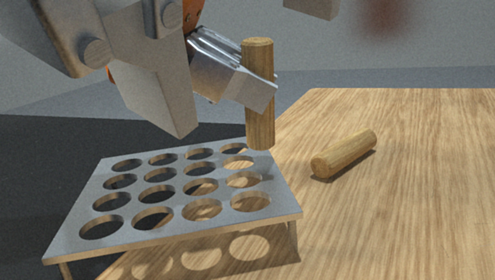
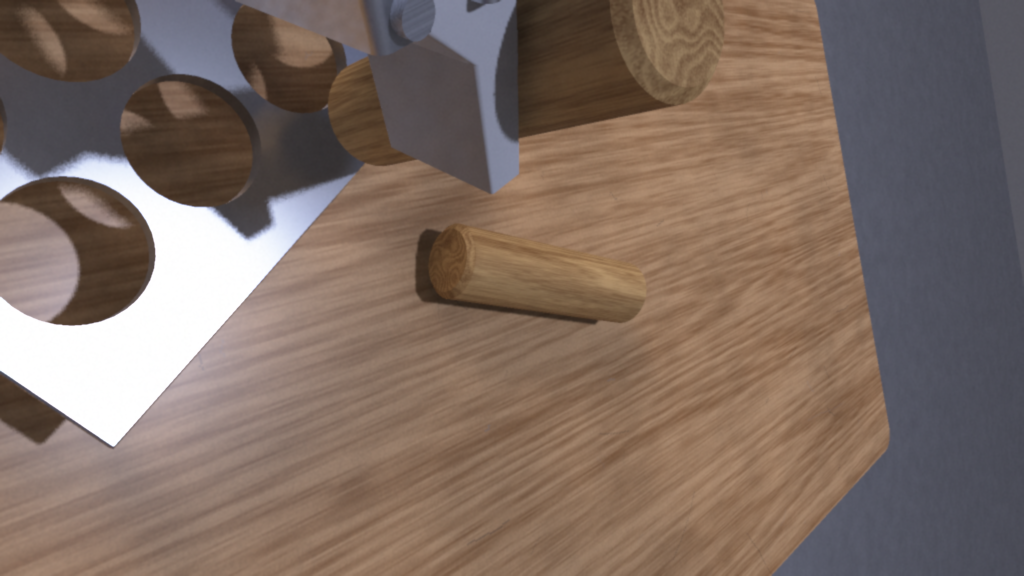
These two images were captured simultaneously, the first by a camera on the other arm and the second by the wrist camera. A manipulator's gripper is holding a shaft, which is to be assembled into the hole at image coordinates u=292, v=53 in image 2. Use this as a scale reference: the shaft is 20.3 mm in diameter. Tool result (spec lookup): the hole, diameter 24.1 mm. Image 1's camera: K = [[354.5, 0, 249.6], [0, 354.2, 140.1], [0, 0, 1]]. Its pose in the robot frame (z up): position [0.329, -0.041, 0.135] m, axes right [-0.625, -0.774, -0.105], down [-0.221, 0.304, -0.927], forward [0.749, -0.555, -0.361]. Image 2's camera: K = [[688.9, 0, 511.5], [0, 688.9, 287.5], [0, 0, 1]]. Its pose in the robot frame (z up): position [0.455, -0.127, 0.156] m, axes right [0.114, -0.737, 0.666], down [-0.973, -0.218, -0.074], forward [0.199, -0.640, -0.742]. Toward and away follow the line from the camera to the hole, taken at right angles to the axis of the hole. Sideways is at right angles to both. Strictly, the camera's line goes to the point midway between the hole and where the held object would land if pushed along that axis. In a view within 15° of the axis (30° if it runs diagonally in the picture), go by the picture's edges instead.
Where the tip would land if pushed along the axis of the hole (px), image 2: (344, 129)
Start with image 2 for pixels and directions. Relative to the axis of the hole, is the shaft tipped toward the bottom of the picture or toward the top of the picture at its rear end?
Down
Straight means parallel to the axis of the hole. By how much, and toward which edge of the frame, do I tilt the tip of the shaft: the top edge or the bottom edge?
3° toward the bottom edge
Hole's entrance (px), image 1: (238, 162)
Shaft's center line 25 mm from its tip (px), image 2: (443, 91)
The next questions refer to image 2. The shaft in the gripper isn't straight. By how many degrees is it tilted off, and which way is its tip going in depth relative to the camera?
6°, tip away from the camera
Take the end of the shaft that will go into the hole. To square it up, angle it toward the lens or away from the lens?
Toward the lens
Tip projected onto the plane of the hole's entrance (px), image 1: (262, 159)
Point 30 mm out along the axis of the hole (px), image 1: (233, 123)
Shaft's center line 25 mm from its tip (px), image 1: (259, 112)
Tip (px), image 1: (261, 145)
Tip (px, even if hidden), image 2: (373, 114)
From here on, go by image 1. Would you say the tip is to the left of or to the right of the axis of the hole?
Right
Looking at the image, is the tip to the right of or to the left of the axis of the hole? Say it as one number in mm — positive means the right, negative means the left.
17.5
